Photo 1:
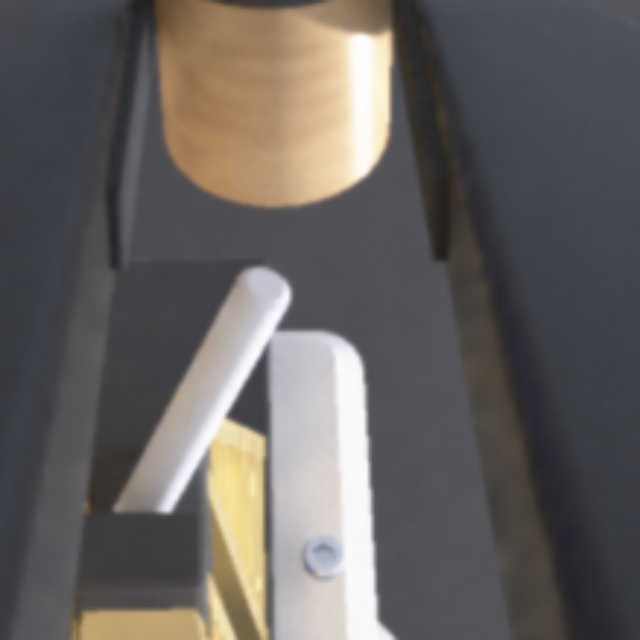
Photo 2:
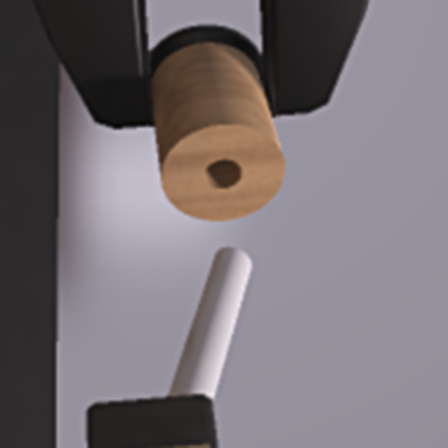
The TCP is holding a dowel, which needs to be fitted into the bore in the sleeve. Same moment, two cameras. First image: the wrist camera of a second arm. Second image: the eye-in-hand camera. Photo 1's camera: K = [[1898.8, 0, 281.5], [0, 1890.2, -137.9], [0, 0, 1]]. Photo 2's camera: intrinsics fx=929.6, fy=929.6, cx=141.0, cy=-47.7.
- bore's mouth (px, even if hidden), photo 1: (276, 122)
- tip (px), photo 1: (266, 284)
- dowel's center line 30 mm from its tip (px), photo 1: (150, 493)
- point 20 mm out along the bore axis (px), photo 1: (280, 290)
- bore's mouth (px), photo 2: (223, 174)
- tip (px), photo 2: (234, 257)
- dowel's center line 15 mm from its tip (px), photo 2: (203, 356)
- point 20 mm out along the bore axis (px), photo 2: (247, 286)
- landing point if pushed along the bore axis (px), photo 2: (215, 165)
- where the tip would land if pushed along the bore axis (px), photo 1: (262, 139)
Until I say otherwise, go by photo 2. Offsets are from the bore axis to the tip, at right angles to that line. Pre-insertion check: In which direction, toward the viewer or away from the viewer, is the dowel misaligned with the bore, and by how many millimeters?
Toward the viewer, 2.0 mm
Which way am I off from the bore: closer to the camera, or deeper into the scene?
Closer to the camera.
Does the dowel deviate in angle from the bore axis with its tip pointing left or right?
right
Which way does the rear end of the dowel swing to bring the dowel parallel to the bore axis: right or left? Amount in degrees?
right, 21 deg
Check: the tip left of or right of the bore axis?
left
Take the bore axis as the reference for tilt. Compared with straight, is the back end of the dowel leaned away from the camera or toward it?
Toward the camera
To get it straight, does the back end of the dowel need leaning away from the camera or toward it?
Away from the camera
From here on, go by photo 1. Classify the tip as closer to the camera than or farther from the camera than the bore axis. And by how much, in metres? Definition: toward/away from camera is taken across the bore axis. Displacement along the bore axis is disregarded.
closer, 0.0018 m
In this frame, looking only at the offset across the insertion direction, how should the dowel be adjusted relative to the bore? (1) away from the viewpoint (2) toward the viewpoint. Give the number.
1
